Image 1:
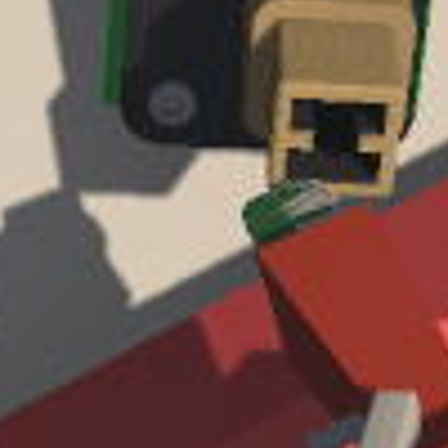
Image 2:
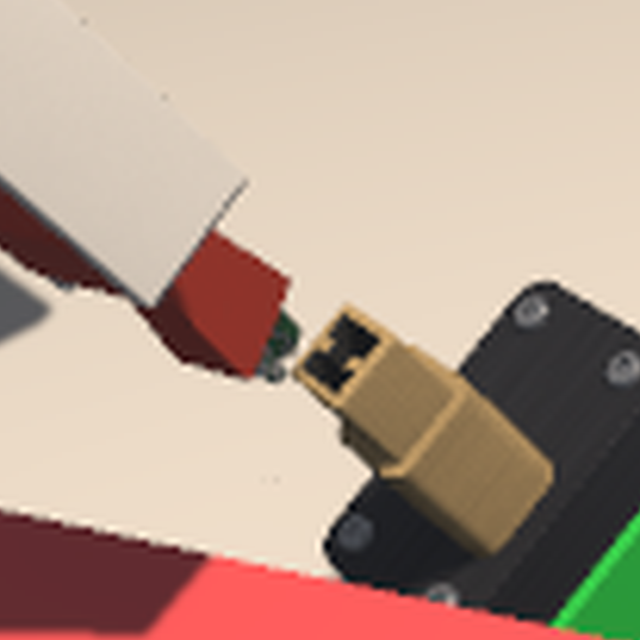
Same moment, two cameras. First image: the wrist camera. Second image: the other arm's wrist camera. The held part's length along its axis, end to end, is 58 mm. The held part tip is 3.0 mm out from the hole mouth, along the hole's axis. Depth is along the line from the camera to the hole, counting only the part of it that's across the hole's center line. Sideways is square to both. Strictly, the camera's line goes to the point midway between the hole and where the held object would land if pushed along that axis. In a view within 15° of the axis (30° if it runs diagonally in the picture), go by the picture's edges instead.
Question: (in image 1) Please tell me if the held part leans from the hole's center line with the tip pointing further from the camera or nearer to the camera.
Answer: Nearer
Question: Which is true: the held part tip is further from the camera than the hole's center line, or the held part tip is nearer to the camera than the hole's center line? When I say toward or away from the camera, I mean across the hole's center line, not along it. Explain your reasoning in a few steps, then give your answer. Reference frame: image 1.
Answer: Image 1: tip at (275, 207), hole at (335, 142)
Image 2: tip at (277, 359), hole at (339, 353)
Let g be the gap along the axis, d the offset away from image 1's camera, and s the offset to the right in image 1
s ≈ -5.6 mm
In image 1 it looks 5.2 mm out along the axis: 0.49 g + 0.87 d + 0.03 s = 5.2
In image 2 it looks 5.2 mm out along the axis: 0.76 g - 0.15 d - 0.63 s = 5.2
Solving: g = 3.1 mm, d = 4.4 mm
So: Further
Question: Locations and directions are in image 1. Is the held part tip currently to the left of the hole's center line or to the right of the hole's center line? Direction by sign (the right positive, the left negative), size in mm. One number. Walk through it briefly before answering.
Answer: Tip at (275, 207), hole at (335, 142)
Gap along the axis ≈ 3.0 mm
Pushed straight in, it lands at (275, 190)
Its miss has a component of 63.2 px to the left
Scale that way ≈ 11.24 px/mm
Offset = 63.2 / 11.24 = 5.6 mm
So: -5.6
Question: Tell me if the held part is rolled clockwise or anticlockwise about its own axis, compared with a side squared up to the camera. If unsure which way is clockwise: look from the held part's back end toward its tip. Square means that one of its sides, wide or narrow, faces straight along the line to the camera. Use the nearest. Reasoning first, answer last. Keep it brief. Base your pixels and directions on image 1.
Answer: Across its tip, its midline runs from (254, 216) to (296, 198)
Square to the camera, that would run from (256, 220) to (294, 194)
So it's rolled about 14° clockwise
So: Clockwise
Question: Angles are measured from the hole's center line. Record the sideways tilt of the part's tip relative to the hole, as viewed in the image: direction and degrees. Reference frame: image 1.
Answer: Left, 19°
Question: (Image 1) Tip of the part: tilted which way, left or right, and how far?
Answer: 19° to the left
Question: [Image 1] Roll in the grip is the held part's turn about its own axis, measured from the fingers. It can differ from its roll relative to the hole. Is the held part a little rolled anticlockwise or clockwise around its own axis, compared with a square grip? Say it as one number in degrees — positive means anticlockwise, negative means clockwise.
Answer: 6
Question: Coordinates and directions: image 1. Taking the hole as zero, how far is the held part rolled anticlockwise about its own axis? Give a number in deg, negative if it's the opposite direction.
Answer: 19
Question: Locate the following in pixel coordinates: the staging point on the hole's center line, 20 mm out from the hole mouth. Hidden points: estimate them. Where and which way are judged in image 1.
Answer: (345, 260)
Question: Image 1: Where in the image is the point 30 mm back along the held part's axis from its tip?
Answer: (408, 401)
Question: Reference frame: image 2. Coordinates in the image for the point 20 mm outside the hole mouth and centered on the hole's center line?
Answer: (242, 263)
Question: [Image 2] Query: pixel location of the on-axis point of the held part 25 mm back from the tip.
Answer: (190, 281)
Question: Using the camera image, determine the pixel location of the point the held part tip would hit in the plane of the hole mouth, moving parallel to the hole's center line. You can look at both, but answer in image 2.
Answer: (291, 371)
